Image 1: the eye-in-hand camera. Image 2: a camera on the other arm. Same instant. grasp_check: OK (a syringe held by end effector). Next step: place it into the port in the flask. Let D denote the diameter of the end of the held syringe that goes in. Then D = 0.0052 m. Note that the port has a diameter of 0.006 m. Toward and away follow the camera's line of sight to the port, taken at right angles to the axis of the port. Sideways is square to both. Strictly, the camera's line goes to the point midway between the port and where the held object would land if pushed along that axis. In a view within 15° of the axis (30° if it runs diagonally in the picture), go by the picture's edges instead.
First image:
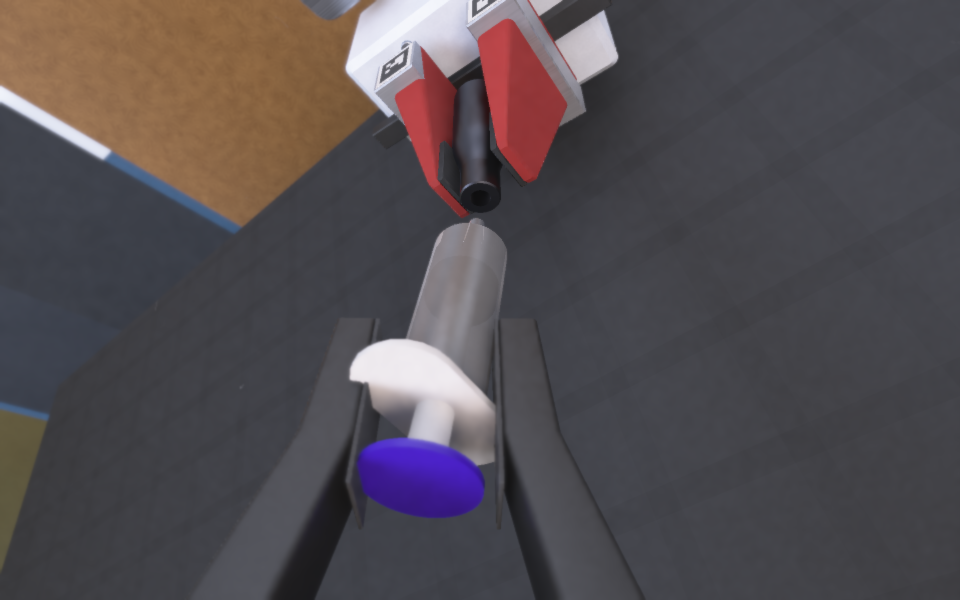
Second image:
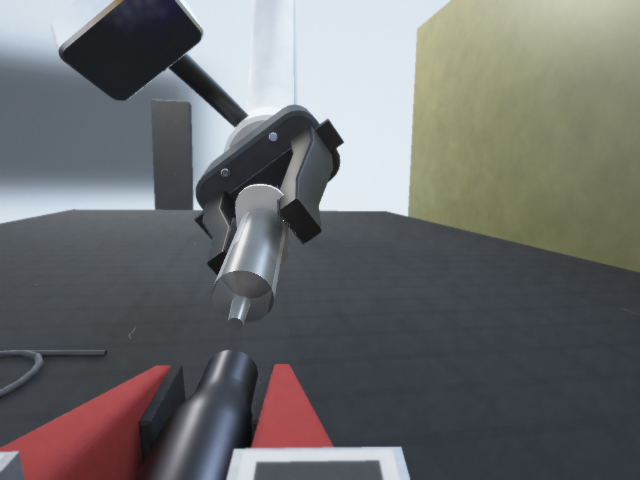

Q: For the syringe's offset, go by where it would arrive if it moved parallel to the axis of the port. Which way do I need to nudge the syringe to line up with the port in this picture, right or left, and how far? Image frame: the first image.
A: Right, 0.9 mm
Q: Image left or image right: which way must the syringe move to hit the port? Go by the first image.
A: Image right
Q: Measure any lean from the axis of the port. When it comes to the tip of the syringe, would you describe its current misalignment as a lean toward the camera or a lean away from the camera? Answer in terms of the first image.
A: Away
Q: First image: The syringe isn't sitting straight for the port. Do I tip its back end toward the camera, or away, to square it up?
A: Away
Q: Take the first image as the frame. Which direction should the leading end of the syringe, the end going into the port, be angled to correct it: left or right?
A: left
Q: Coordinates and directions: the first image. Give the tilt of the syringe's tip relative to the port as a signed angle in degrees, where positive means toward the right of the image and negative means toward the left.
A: +7°
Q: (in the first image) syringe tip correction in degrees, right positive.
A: -7
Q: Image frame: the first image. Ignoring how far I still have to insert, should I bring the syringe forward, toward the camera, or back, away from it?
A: I should bring it back.
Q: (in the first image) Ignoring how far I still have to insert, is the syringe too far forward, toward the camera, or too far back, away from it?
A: It's too far forward.
